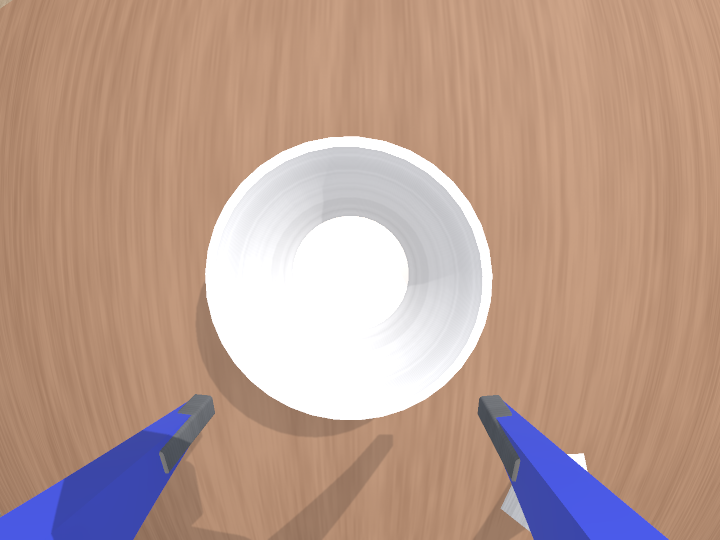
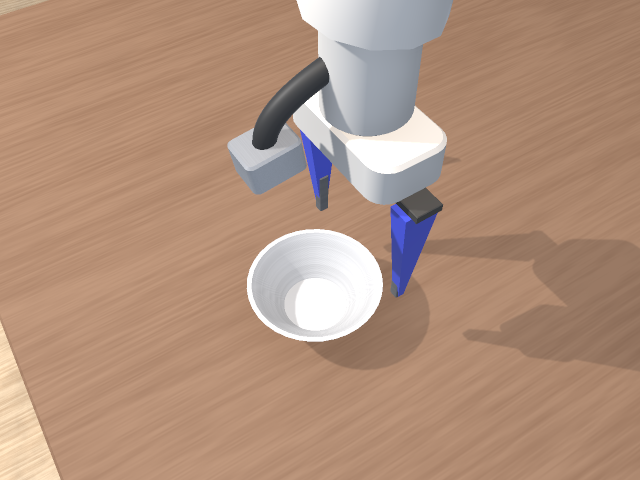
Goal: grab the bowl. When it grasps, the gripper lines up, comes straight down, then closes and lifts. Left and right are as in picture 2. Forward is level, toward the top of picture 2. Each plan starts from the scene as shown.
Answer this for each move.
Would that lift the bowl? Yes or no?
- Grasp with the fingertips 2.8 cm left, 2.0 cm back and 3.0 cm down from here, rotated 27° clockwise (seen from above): No
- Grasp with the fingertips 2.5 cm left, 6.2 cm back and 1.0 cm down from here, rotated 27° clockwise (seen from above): No
